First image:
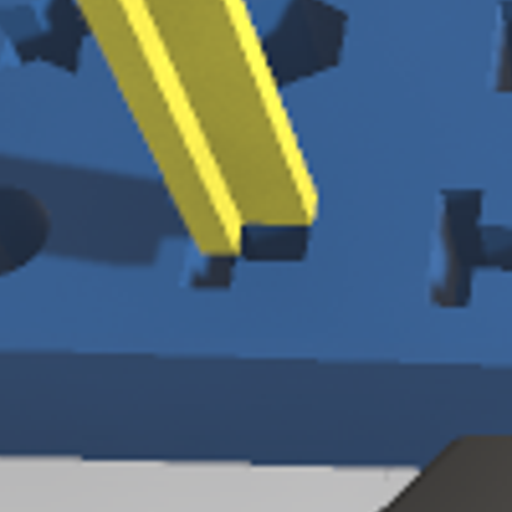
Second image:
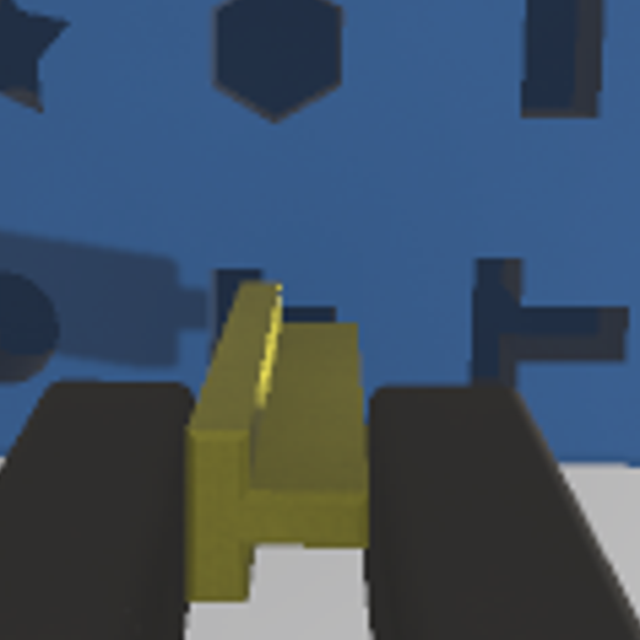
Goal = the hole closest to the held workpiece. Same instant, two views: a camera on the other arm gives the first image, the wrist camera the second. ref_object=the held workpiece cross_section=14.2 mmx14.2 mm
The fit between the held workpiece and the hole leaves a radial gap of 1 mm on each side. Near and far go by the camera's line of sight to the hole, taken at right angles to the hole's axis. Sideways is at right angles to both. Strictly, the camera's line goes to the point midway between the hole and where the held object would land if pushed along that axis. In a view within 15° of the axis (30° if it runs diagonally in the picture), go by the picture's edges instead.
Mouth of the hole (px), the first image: [248, 239]
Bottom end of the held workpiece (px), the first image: [263, 213]
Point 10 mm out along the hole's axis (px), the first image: [231, 197]
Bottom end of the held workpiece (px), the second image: [298, 339]
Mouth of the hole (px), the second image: [272, 331]
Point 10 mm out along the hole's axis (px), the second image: [271, 346]
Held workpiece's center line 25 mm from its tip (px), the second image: [293, 381]
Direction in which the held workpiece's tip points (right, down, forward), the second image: [0.09, -0.22, 0.97]
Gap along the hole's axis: 6 mm
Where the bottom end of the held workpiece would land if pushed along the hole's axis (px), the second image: [298, 330]
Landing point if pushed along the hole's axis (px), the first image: [273, 239]
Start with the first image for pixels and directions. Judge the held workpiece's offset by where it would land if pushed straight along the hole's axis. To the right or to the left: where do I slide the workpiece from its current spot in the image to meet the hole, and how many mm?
To the left, 3 mm
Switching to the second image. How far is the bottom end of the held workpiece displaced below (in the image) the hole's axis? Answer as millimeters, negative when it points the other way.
0
